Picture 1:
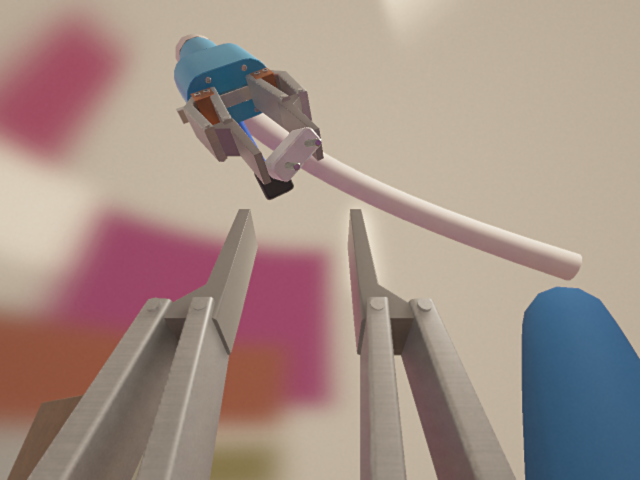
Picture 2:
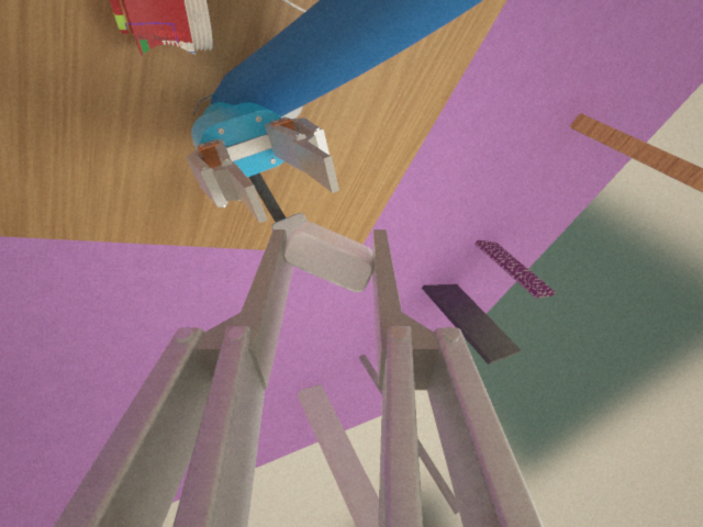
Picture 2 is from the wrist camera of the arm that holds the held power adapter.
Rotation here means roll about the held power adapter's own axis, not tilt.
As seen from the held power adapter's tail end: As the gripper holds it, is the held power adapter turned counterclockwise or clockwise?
Clockwise

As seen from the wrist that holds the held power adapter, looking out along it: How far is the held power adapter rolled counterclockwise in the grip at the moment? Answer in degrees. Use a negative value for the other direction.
-24

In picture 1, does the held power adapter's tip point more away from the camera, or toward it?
Toward
